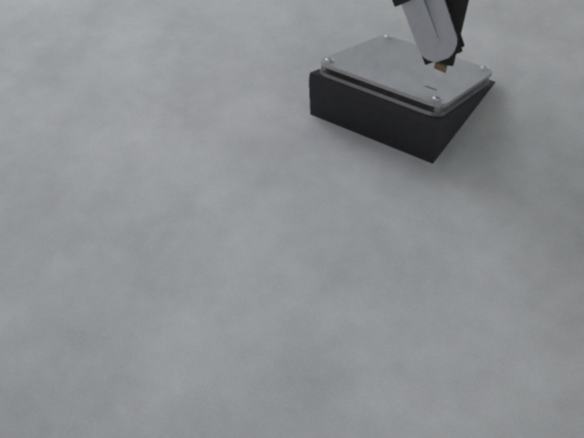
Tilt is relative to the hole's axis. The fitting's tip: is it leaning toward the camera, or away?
away
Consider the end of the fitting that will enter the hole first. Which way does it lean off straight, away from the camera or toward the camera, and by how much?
Away from the camera, 6°
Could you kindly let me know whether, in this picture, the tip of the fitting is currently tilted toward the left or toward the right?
The tip is tilted toward the right.
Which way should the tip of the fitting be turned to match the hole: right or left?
Left
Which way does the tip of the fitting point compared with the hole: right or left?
Right
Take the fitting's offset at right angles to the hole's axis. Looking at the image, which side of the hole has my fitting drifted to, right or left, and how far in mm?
Right, 2.4 mm
